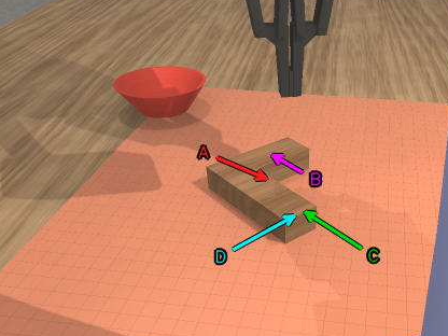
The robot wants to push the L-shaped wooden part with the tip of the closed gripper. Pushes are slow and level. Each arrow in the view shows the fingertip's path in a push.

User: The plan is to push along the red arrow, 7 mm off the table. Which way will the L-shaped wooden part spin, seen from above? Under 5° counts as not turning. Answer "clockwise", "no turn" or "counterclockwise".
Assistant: clockwise
